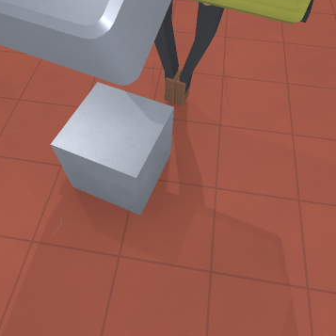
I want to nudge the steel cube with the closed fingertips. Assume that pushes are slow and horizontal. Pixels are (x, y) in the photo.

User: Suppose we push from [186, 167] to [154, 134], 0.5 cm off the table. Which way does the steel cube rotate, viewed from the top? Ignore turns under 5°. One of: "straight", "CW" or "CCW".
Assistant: CCW
